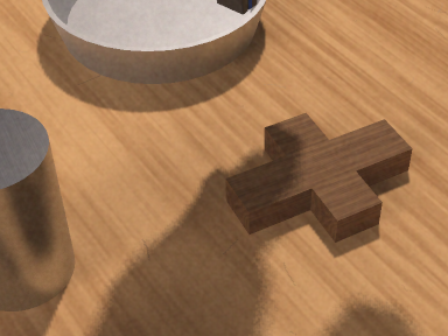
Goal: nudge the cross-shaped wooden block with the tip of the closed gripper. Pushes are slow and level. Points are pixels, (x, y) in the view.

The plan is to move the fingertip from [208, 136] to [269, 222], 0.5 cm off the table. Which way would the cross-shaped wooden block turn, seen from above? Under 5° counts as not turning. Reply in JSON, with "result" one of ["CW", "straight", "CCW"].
{"result": "CCW"}
